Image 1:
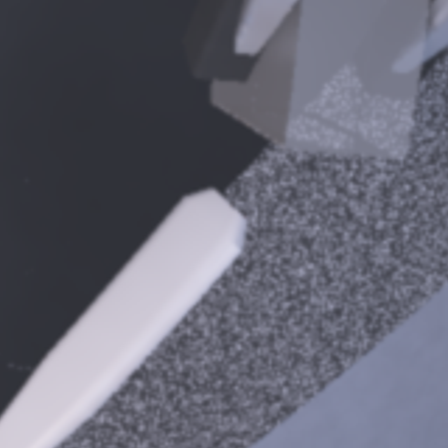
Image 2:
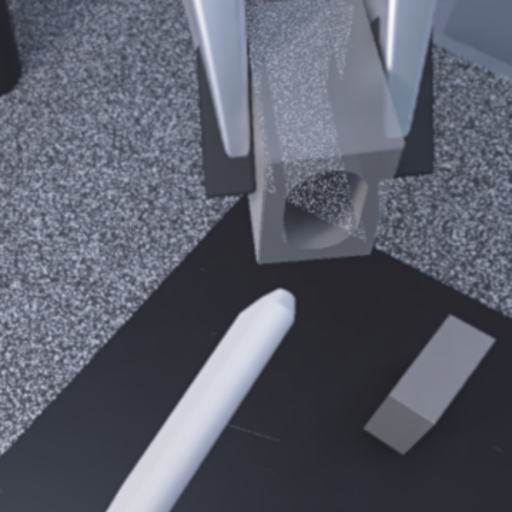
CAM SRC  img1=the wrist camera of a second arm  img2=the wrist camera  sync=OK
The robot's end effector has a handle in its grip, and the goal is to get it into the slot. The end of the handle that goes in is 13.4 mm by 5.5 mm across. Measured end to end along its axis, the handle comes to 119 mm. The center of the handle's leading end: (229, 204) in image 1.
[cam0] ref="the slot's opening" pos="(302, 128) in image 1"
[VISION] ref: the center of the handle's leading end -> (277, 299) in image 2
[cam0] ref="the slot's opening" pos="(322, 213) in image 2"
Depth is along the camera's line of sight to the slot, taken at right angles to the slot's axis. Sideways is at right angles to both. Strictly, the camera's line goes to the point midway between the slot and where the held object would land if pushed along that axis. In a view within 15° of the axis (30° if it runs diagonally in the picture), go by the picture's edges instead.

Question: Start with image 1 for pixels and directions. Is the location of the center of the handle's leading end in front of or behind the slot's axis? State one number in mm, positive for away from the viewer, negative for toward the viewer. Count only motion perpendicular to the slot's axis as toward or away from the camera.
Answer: 0.1
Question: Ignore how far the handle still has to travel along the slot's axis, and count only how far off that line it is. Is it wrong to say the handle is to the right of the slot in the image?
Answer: Yes
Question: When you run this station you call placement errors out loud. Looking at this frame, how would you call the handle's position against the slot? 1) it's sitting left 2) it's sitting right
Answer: 1
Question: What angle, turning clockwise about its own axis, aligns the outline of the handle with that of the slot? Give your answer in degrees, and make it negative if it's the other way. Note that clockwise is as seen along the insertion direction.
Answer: -29
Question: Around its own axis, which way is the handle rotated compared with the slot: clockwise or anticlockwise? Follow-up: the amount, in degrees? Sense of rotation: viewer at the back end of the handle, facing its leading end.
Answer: 29° clockwise
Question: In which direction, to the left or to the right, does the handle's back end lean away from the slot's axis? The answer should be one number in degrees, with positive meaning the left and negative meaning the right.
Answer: 31
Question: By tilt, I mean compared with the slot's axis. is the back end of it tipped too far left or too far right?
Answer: left
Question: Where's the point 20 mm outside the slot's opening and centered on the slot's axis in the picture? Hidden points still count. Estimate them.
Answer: (282, 252)
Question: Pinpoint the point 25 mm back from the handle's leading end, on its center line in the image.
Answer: (127, 320)
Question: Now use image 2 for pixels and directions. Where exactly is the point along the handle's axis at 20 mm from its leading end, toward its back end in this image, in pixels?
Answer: (214, 393)
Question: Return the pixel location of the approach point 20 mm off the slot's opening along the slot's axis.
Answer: (342, 314)
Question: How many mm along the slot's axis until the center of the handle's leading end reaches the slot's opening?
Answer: 13.9 mm
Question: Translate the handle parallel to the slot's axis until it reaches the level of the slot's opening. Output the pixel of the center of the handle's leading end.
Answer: (268, 233)
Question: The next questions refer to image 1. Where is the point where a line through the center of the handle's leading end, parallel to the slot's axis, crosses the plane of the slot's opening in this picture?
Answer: (241, 117)
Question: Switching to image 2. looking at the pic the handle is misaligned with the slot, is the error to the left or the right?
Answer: to the left
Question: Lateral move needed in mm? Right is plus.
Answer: 9.2 mm
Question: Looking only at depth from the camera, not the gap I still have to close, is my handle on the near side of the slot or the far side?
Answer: It's on the far side.
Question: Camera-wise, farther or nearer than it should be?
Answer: Farther
